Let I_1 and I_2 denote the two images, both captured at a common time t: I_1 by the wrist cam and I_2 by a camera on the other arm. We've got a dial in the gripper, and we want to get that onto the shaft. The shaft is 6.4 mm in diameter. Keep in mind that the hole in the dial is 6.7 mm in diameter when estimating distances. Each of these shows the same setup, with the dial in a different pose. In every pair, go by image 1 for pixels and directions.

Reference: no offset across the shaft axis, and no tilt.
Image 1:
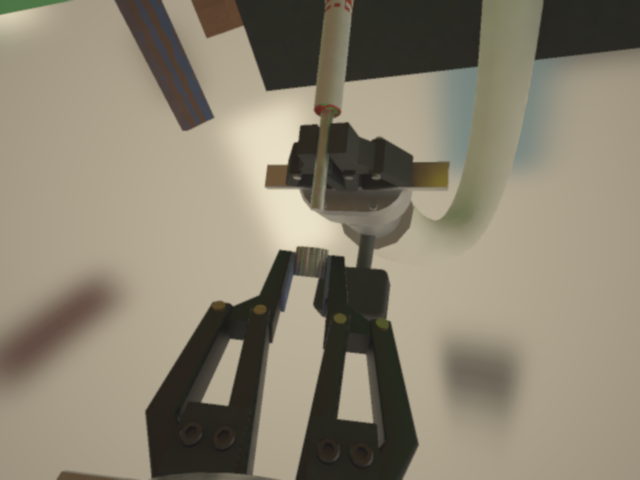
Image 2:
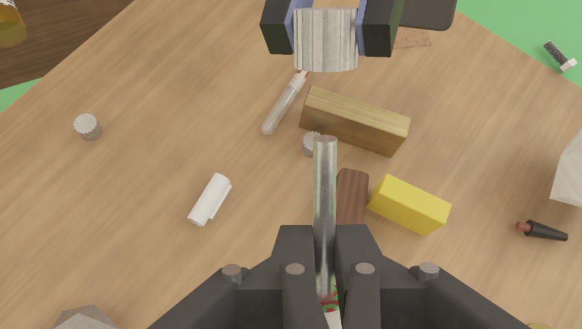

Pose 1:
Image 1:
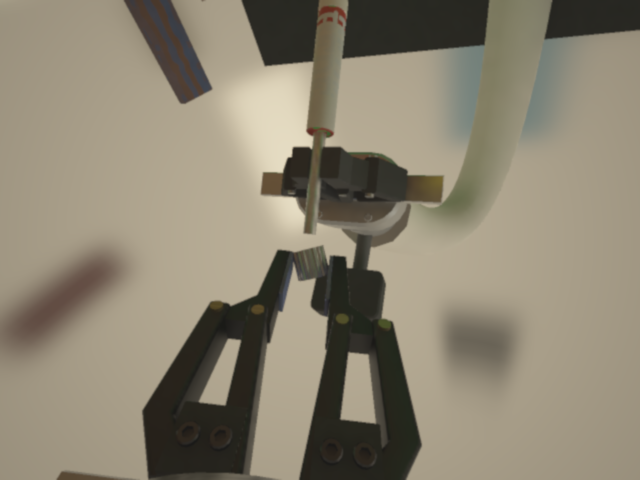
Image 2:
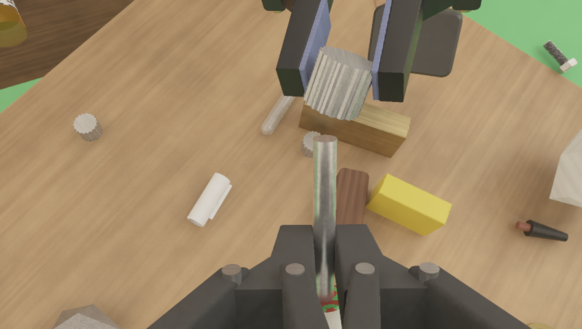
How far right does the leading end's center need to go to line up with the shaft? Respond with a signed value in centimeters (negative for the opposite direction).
0.03

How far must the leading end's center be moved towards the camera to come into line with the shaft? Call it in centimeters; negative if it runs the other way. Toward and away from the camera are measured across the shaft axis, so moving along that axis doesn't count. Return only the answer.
-0.57

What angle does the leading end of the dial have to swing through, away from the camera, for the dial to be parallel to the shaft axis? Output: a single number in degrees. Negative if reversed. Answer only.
1

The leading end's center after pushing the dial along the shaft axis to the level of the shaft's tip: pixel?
[308, 233]

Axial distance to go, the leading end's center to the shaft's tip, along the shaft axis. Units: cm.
0.74 cm

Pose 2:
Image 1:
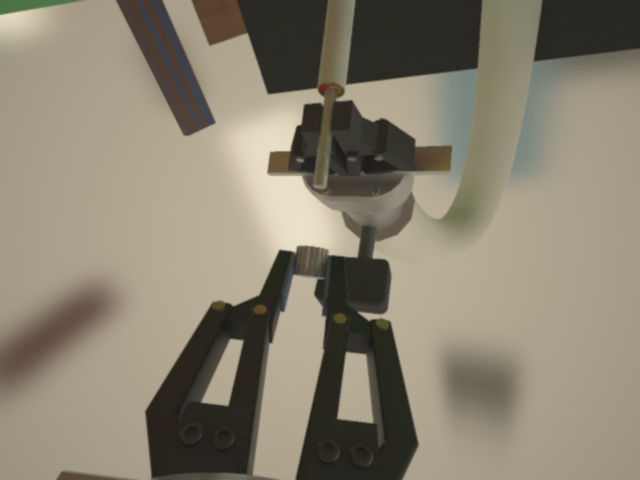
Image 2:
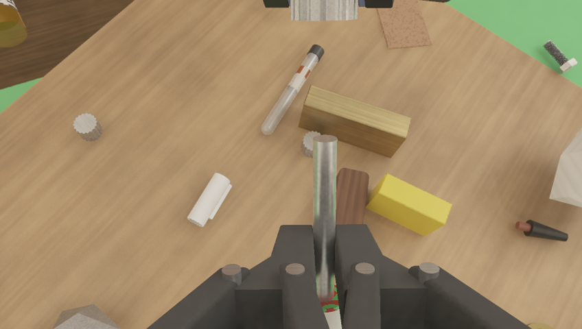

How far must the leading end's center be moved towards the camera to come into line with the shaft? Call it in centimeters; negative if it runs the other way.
0.19

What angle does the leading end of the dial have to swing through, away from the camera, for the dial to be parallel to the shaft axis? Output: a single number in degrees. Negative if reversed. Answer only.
-2

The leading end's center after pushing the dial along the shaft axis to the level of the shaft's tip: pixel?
[319, 188]

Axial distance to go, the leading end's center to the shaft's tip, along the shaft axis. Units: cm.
3.01 cm

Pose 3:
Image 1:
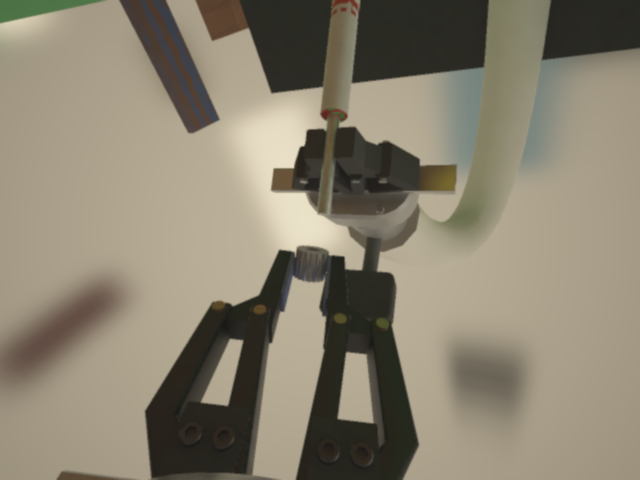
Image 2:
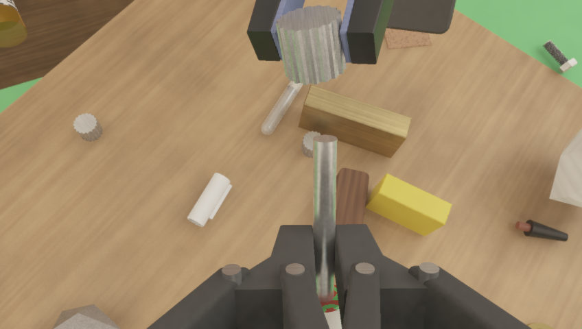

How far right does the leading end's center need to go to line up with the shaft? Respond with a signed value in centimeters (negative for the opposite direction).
0.32

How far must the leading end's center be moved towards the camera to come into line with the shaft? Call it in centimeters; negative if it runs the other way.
-0.20

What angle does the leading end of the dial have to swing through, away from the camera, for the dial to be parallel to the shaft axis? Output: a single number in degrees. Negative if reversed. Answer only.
18

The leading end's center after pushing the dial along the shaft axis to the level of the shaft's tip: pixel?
[316, 213]

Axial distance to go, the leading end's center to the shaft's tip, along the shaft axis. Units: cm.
1.76 cm

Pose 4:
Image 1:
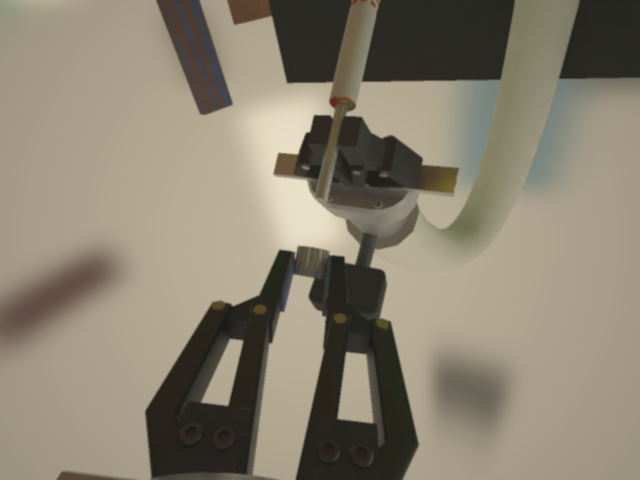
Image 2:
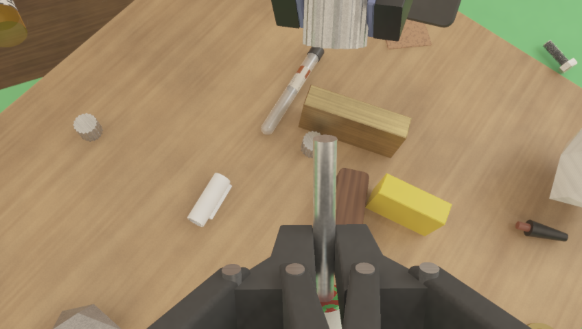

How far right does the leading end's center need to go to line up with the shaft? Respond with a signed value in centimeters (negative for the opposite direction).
-0.18

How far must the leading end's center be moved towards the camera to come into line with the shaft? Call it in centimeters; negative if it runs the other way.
-0.12

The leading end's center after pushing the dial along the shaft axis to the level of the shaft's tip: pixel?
[324, 200]

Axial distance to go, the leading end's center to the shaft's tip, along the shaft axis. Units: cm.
2.41 cm

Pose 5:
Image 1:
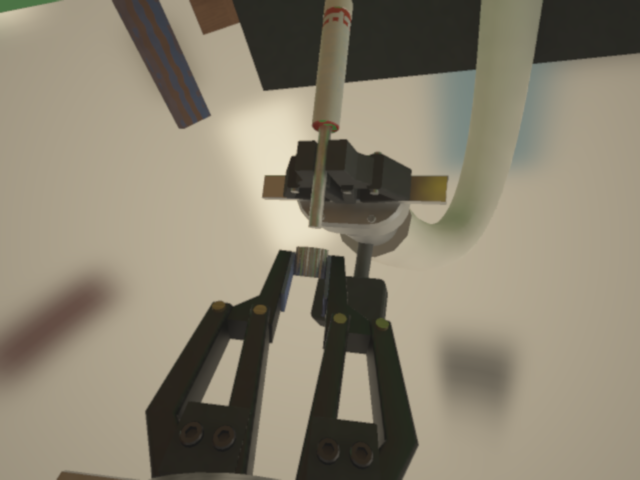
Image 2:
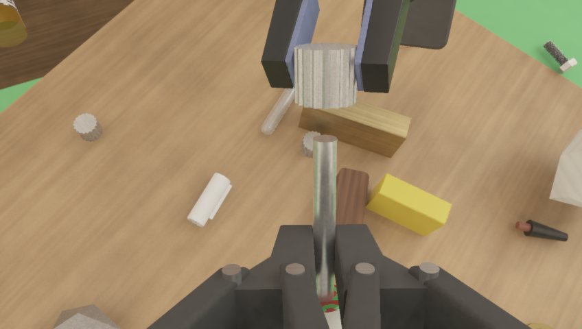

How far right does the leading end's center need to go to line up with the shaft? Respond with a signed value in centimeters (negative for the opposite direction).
0.00

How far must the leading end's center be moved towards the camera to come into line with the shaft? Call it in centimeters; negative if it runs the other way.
0.01

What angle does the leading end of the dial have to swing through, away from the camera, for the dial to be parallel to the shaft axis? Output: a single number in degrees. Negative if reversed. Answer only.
0

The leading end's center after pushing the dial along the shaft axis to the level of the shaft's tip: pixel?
[314, 227]

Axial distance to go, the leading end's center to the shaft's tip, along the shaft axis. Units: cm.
1.01 cm
